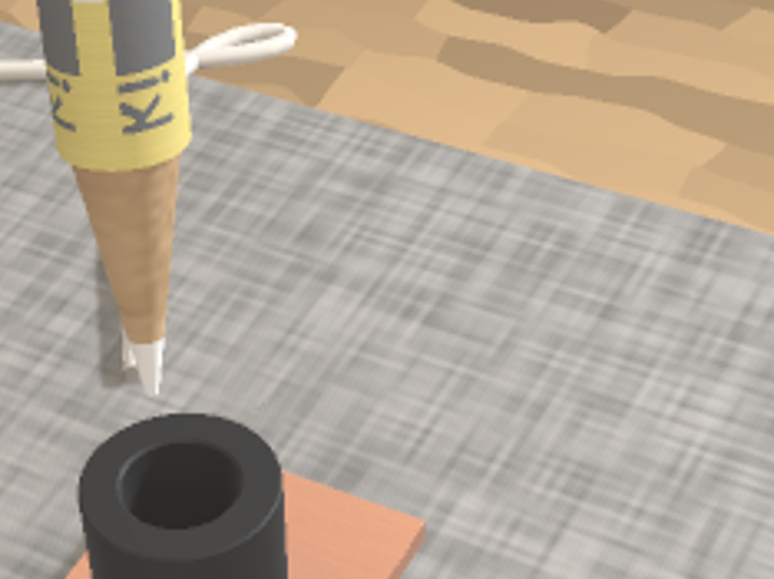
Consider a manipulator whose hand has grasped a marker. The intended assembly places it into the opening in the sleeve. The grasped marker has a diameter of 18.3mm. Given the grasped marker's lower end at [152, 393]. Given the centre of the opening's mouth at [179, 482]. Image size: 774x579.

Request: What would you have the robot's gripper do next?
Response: Tilt the marker's back end 11 degrees toward the viewer, pivoting on its leading end. Move the marker 3 mm to the right and 1 mm toward the viewer. Then guide it straight in.
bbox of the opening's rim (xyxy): [120, 440, 239, 527]
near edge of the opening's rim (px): [185, 526]
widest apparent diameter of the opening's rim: 120 px
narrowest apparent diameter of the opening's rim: 86 px
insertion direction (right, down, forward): [0.07, 0.64, 0.77]
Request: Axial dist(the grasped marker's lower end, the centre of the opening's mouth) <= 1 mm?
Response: no
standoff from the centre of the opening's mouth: 19 mm
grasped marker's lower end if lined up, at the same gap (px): [169, 395]
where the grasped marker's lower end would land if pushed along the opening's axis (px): [163, 480]
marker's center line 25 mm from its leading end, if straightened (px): [135, 260]
